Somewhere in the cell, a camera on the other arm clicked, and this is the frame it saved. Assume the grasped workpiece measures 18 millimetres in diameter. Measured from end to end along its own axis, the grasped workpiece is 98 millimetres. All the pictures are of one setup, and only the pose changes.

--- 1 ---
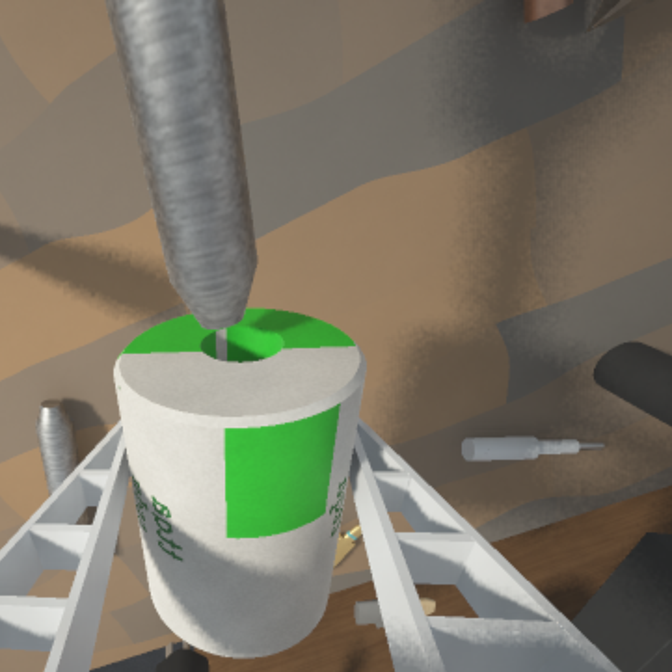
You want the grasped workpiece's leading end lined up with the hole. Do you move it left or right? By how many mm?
Right, 4.2 mm
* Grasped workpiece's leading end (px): [222, 320]

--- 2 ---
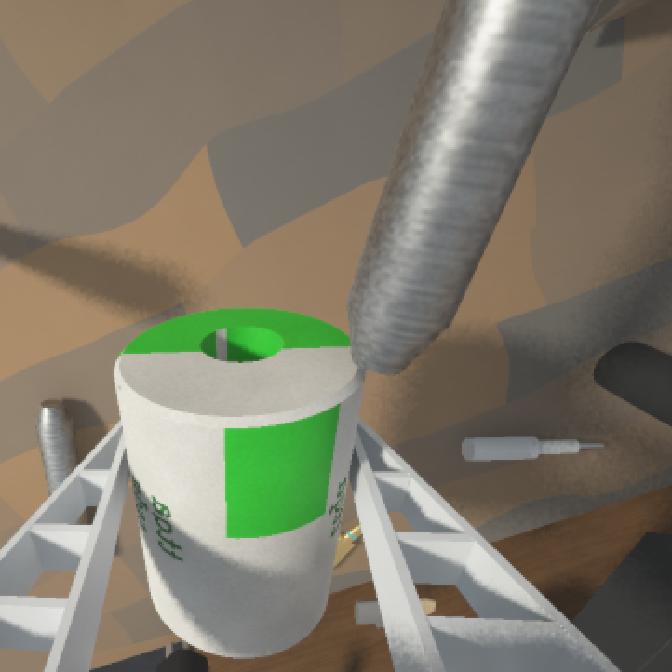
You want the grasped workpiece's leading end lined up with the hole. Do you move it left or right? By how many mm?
Left, 27.1 mm
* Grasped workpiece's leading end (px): [376, 364]

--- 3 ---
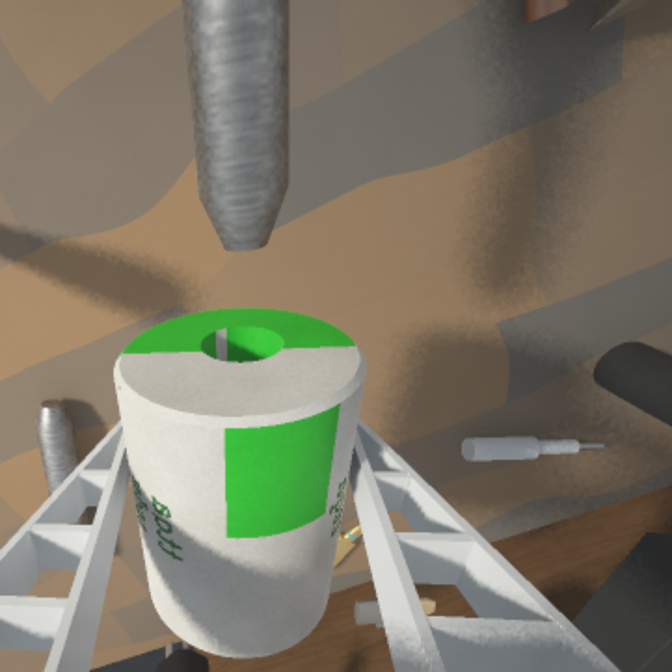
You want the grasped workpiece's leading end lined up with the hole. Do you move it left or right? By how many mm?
Left, 0.8 mm
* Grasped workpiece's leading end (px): [245, 245]

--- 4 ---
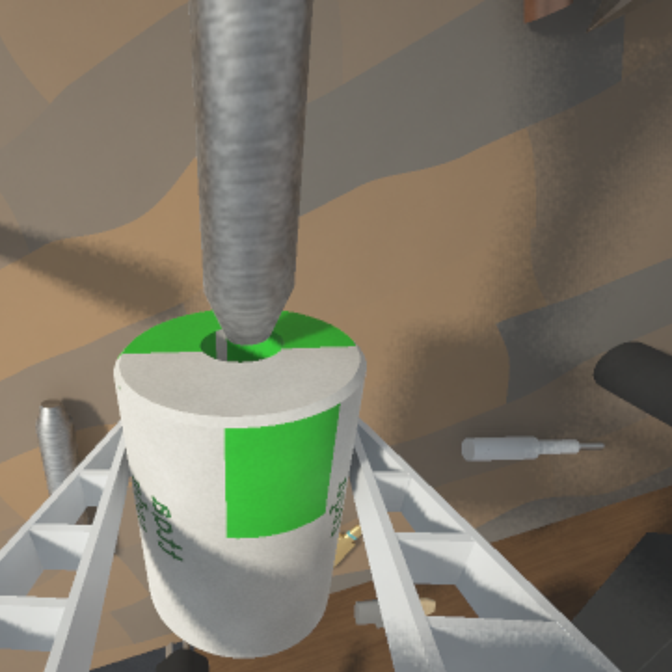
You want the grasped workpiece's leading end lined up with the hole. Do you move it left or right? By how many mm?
Left, 1.4 mm
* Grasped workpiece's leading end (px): [248, 335]

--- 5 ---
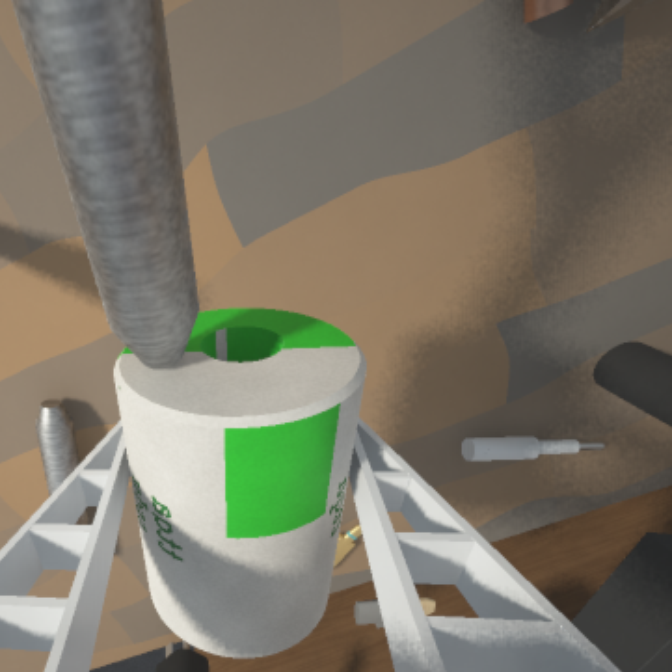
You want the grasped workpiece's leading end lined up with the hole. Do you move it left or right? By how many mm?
Right, 17.4 mm
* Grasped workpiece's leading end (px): [162, 354]

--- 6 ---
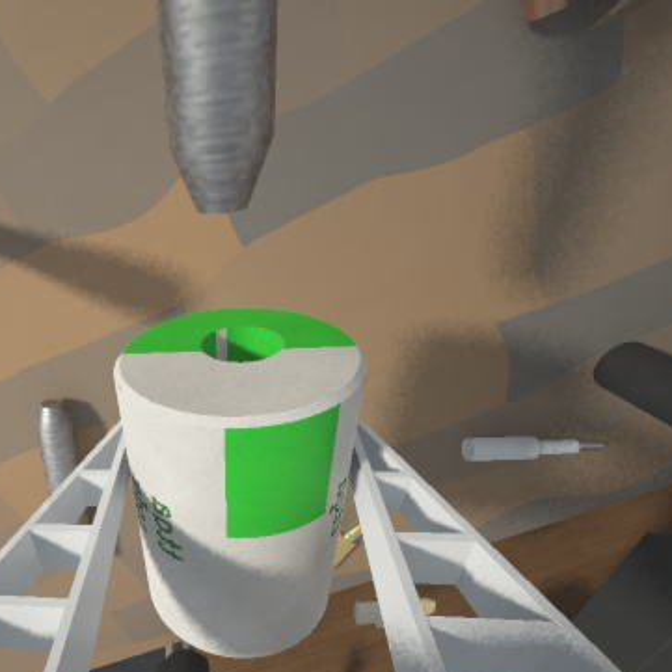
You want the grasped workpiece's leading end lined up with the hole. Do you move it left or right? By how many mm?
Right, 3.6 mm
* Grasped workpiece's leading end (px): [222, 208]

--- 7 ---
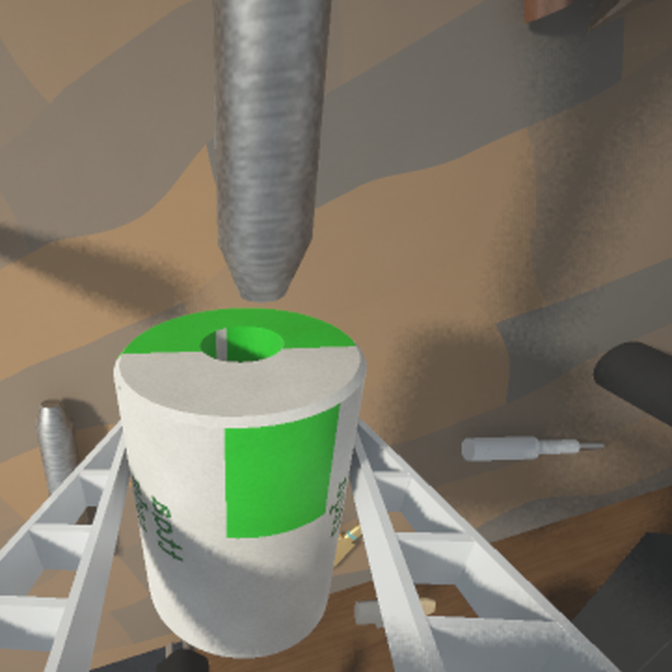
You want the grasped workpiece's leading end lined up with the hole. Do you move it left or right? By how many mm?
Left, 4.3 mm
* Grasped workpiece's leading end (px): [262, 294]

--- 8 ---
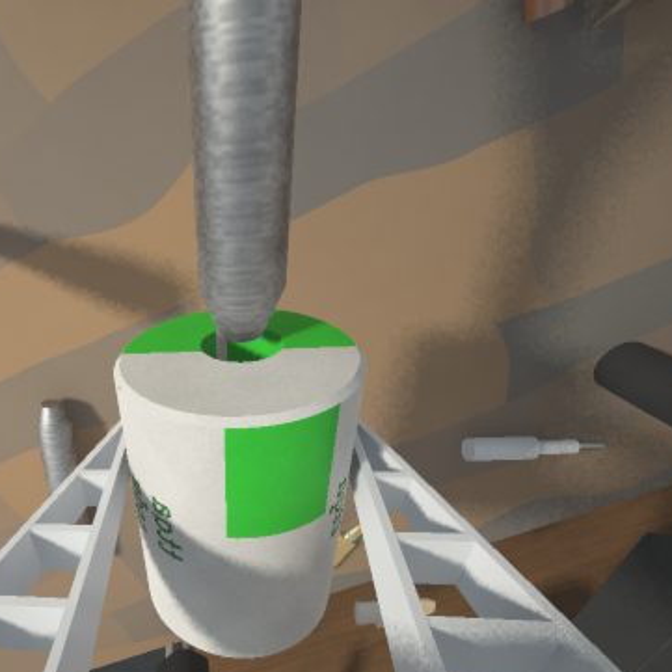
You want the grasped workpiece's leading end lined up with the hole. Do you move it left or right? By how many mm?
0.0 mm
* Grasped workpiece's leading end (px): [241, 333]
